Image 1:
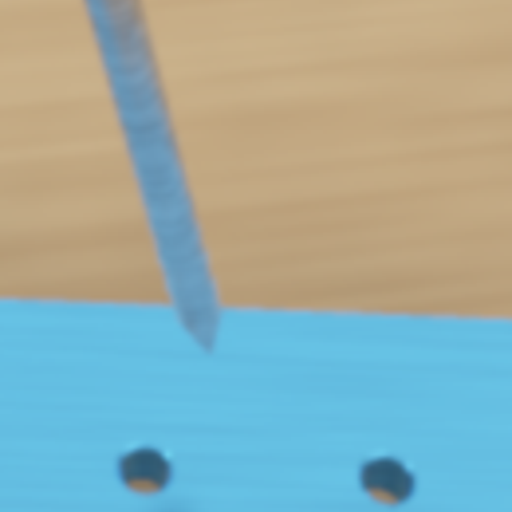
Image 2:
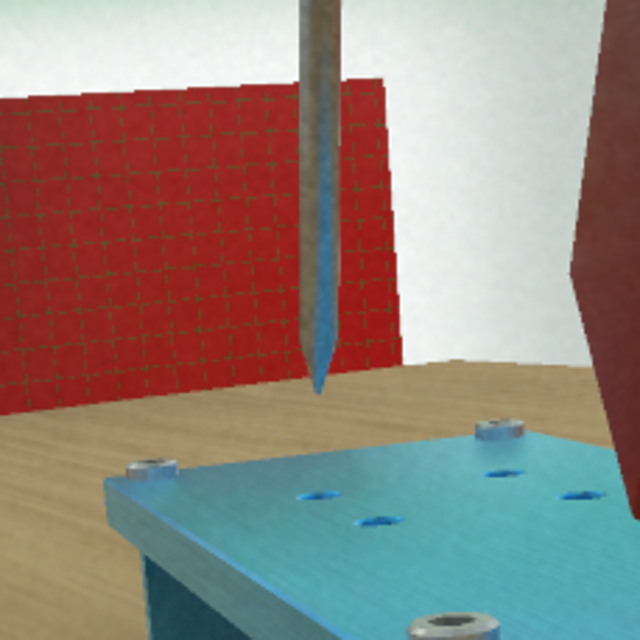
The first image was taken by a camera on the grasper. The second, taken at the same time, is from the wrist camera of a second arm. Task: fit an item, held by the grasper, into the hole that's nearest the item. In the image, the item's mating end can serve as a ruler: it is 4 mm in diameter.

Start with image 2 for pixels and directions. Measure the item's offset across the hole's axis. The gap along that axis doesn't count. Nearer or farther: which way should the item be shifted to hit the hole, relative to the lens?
Nearer
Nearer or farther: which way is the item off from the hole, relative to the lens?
Farther
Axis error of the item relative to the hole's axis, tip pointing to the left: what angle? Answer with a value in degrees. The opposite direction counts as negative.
5
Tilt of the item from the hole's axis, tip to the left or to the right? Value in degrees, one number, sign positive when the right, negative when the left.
-5
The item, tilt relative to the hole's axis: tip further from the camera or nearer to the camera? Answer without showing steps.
Further
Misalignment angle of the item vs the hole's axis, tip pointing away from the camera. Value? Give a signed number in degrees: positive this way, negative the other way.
13
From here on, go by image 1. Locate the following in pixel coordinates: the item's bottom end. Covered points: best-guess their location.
(209, 351)
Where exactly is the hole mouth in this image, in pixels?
(145, 468)
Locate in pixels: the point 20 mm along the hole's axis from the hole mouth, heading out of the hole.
(159, 340)
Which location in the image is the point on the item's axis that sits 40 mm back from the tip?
(122, 35)
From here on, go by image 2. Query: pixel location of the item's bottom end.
(318, 393)
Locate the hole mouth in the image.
(379, 521)
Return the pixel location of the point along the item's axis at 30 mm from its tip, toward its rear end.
(319, 87)
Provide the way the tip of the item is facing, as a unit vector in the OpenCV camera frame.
[0.01, 0.90, 0.43]
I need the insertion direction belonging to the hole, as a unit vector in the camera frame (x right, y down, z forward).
[0.08, 0.97, 0.21]
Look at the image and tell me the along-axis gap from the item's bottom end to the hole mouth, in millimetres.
12.9 mm
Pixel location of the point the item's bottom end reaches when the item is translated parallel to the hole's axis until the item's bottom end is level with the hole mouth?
(327, 519)
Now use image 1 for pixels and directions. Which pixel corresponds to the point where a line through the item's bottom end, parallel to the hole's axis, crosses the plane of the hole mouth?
(197, 431)
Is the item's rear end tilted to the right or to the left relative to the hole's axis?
Left
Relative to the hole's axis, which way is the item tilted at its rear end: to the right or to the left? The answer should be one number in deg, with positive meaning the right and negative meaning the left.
-13
